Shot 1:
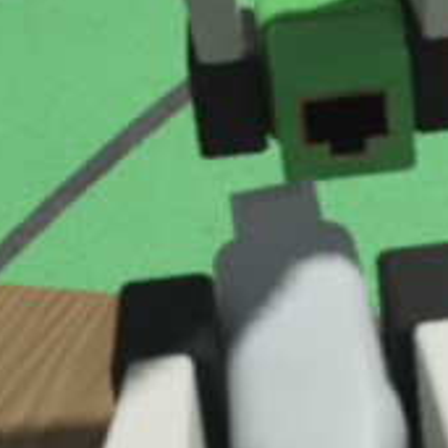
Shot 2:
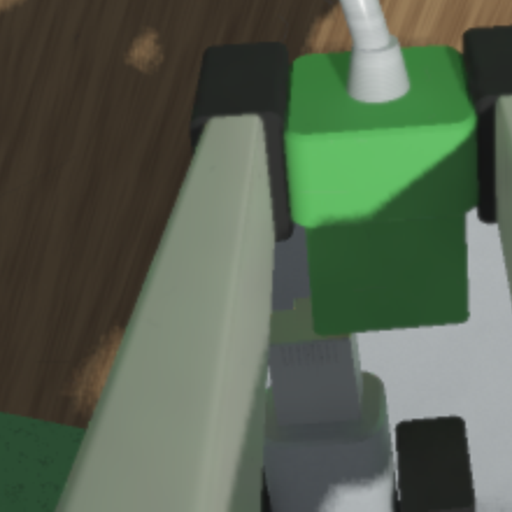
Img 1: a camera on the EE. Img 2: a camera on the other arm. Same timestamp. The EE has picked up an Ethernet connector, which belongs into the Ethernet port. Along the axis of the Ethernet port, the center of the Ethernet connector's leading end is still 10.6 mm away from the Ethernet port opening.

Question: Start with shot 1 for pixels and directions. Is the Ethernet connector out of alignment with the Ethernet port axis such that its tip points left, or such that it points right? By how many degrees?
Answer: 2 degrees left
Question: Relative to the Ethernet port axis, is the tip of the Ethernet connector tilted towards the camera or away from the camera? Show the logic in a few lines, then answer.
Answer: If it were straight, the Ethernet connector would be seen about 28° from end-on
It's seen about 33° from end-on
Its rear end leans 33 - 28 = 5° away from the camera, so its tip points towards the camera
Answer: towards
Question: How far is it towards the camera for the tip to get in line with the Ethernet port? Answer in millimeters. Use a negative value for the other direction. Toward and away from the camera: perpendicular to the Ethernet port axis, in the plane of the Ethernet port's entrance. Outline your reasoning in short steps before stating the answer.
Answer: Shot 1: tip at (274, 204), Ethernet port at (345, 118)
Shot 2: tip at (309, 324), Ethernet port at (389, 281)
Let g be the gap along the axis, d the offset away from shot 1's camera, and s the offset to the right in shot 1
s ≈ -11.6 mm
In shot 1 it looks 9.1 mm out along the axis: 0.42 g + 0.91 d + 0.07 s = 9.1
In shot 2 it looks 4.6 mm out along the axis: 0.8 g - 0.6 d + 0.03 s = 4.6
Solving: g = 10.7 mm, d = 6.0 mm
Answer: +6.0
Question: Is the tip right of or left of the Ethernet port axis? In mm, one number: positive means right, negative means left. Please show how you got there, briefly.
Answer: Tip at (274, 204), Ethernet port at (345, 118)
Gap along the axis ≈ 10.6 mm
Pushed straight in, it lands at (271, 169)
Its miss has a component of 81.7 px left
Scale that way ≈ 7.06 px/mm
Offset = 81.7 / 7.06 = 11.6 mm
Answer: -11.6
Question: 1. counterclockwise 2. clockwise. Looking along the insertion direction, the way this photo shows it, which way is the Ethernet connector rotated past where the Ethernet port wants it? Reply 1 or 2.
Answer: 1
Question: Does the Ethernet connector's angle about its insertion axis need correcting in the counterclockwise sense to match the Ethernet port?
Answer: No.
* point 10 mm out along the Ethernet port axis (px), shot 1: (352, 149)
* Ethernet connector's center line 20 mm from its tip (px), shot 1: (291, 291)
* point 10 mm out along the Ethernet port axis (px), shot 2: (393, 345)
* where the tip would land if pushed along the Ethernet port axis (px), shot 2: (303, 258)
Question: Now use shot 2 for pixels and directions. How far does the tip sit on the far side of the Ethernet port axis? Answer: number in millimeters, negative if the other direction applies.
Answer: +7.0
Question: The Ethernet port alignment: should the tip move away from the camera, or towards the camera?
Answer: towards
